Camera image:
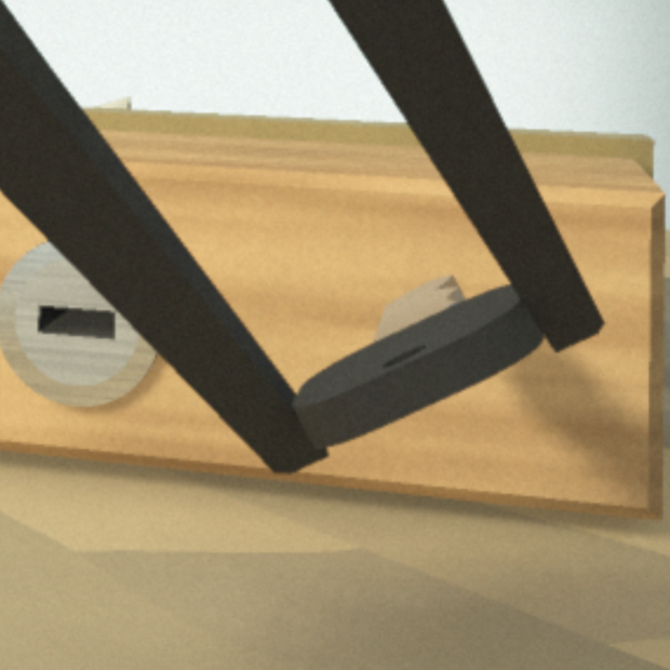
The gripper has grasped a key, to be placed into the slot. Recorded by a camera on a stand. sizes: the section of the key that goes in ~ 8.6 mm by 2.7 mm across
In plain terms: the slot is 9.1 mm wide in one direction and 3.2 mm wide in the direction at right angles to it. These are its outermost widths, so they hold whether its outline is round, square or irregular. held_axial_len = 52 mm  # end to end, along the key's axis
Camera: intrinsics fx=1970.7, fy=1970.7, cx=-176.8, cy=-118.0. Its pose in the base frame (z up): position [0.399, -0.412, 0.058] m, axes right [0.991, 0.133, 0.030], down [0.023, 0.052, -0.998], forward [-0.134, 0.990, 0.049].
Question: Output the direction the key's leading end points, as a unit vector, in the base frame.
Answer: [0.19, 0.98, 0.00]
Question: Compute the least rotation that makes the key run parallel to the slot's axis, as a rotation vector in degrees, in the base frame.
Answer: [0, 0, 0]
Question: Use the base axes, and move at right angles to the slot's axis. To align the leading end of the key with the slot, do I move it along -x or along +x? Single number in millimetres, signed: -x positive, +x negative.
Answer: +38.5
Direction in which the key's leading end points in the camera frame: [0.32, 0.06, 0.95]
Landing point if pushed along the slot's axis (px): [431, 285]
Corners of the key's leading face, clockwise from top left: [412, 289], [434, 279], [447, 302], [425, 313]
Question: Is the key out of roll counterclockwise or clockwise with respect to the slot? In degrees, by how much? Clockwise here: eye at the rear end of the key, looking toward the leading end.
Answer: 29.8° counterclockwise
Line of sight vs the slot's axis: 14.5°
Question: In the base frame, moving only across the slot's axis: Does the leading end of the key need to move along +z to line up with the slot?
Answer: No
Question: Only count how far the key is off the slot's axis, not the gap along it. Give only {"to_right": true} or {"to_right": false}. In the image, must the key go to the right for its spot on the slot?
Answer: {"to_right": false}
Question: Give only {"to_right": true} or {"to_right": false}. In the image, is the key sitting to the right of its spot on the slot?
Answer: {"to_right": true}
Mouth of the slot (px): [76, 322]
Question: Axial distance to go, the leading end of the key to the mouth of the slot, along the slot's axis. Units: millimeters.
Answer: Hard to tell when looking along the axis: probably 0 to 19 mm. A side view would help.
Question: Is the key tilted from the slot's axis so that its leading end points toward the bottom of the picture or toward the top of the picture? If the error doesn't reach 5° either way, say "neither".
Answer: neither
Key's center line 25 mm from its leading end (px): [422, 334]
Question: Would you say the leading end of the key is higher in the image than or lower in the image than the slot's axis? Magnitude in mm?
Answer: 6.0 mm higher
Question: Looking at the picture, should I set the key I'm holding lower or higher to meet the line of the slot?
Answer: lower
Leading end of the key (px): [429, 296]
